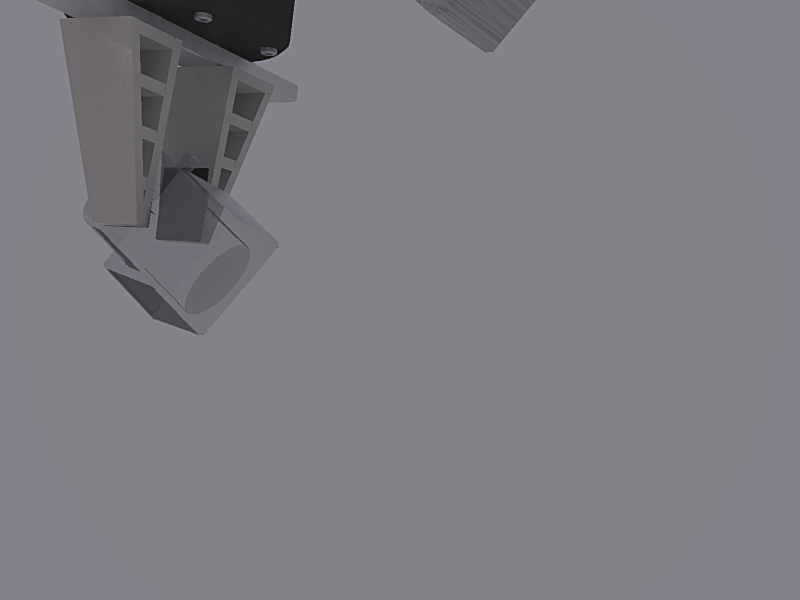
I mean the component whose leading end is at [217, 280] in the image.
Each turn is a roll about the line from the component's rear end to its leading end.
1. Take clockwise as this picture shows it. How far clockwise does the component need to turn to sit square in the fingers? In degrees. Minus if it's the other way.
-6

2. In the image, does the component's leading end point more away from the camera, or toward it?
toward

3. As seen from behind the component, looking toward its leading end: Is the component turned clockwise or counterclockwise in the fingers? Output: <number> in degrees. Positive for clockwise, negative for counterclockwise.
-6

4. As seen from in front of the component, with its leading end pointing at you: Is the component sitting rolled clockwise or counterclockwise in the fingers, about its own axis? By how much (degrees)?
6° clockwise

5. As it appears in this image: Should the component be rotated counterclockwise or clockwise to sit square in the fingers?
counterclockwise
